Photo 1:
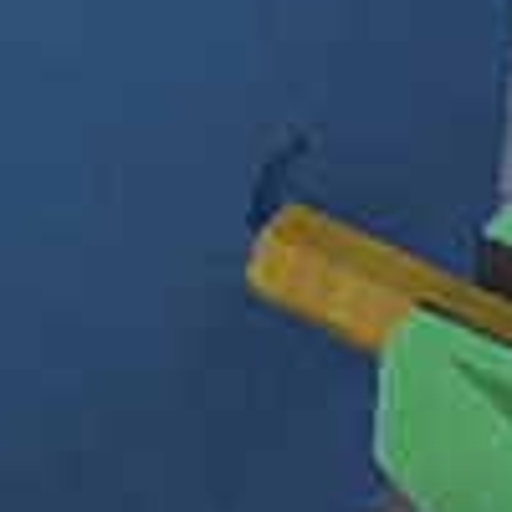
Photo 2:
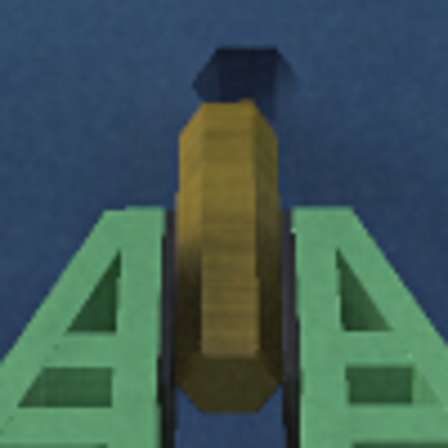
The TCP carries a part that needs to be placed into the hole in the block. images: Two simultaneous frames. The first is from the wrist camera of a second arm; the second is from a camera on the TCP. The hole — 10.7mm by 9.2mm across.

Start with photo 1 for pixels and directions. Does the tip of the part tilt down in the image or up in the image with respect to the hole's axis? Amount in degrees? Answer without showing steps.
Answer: 1 degree down
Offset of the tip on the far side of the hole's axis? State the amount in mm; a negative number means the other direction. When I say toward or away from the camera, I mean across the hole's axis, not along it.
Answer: 2.6
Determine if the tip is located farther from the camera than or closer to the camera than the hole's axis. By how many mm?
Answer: 2.6 mm farther
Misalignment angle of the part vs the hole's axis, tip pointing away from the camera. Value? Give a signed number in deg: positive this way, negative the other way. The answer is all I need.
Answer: 0
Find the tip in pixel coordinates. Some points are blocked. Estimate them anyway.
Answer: (269,246)
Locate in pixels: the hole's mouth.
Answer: (281,188)
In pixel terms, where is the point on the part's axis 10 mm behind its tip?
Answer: (367,293)
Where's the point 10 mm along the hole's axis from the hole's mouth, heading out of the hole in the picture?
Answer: (379,234)
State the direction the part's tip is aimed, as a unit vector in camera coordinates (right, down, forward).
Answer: [-0.81, -0.35, 0.47]
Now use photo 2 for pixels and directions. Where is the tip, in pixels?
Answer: (228,130)
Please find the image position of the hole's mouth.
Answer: (247,85)
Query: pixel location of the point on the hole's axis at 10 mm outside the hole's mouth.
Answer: (247,159)
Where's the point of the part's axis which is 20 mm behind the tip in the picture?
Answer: (228,289)
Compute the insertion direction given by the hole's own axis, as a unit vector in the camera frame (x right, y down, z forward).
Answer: [0.00, -0.50, 0.87]
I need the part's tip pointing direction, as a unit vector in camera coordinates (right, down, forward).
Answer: [-0.01, -0.50, 0.87]
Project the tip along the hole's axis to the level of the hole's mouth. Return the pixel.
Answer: (228,129)
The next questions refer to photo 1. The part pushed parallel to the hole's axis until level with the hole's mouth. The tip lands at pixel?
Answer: (267,245)
